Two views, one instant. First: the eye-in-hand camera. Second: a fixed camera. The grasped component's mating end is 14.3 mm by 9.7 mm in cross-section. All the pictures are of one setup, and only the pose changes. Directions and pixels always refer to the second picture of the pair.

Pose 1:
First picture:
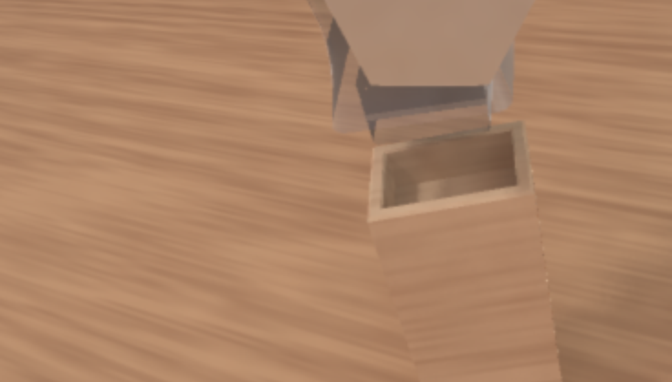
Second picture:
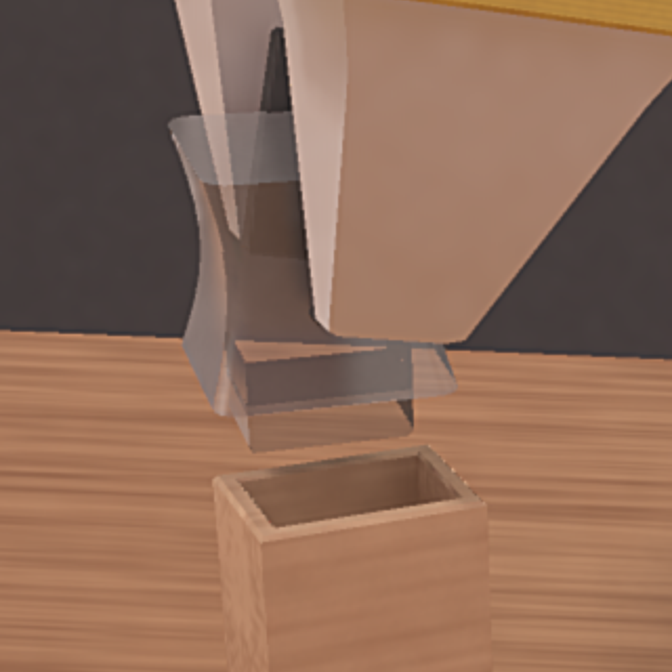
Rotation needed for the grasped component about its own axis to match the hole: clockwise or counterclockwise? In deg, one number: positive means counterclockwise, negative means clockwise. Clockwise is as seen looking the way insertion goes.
4
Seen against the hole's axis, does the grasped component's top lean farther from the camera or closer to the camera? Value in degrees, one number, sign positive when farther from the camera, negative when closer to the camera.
-3
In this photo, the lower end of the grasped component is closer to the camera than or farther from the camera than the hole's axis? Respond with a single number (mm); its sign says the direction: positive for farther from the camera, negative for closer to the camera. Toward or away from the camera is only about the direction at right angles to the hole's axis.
4.7
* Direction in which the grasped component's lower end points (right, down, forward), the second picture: [-0.05, 0.90, 0.43]

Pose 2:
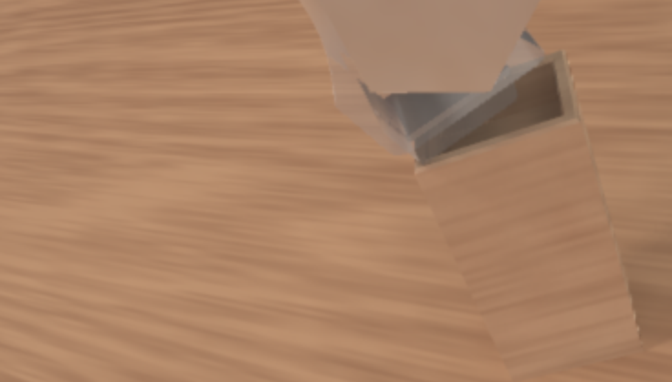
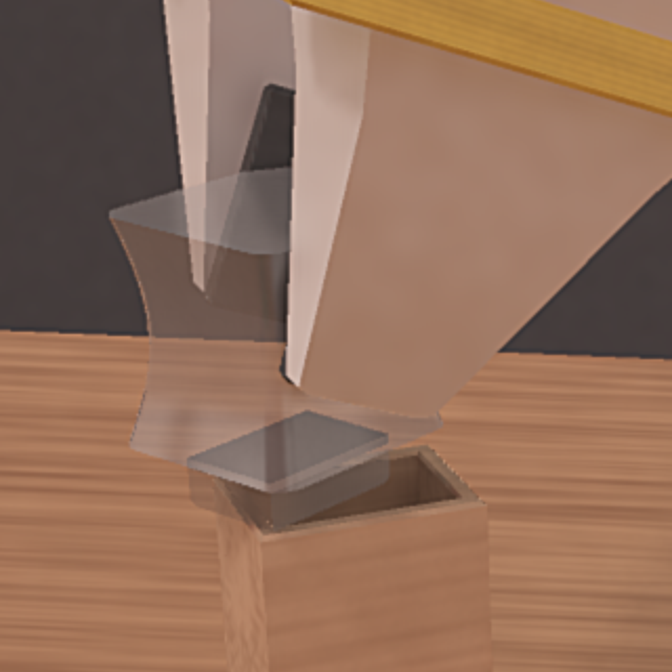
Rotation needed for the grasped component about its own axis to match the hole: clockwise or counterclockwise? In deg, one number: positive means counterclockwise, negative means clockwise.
-30
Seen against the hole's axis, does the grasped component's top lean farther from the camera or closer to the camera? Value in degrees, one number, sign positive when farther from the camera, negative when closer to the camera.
0
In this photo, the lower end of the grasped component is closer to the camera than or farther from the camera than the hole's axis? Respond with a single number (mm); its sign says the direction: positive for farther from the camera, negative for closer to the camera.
-1.2
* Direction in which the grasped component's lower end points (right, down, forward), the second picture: [-0.03, 0.92, 0.39]

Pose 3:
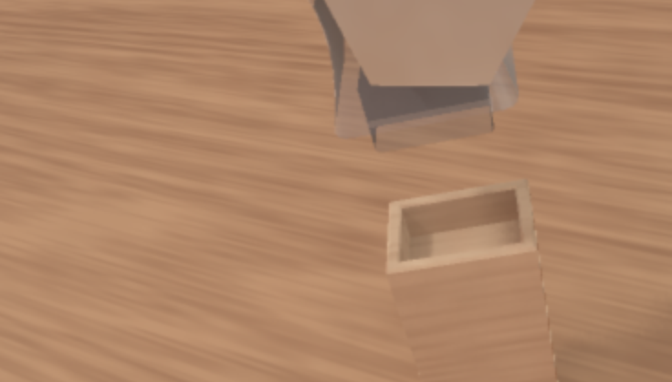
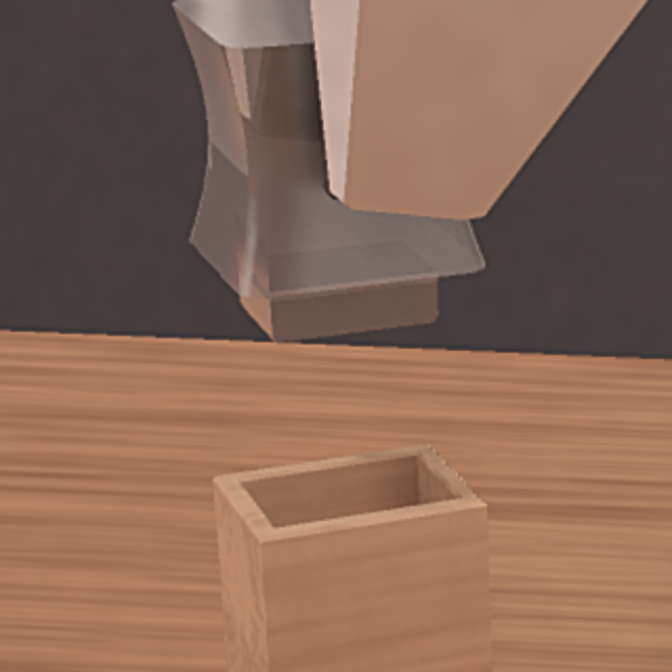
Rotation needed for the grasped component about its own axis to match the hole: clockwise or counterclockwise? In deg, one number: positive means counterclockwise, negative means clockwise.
0
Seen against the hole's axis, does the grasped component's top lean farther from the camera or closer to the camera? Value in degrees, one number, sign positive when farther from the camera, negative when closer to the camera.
0
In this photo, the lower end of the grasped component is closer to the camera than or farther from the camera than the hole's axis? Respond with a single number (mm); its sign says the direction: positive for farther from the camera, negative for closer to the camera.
0.0
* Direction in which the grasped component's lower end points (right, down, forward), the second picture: [-0.03, 0.92, 0.39]
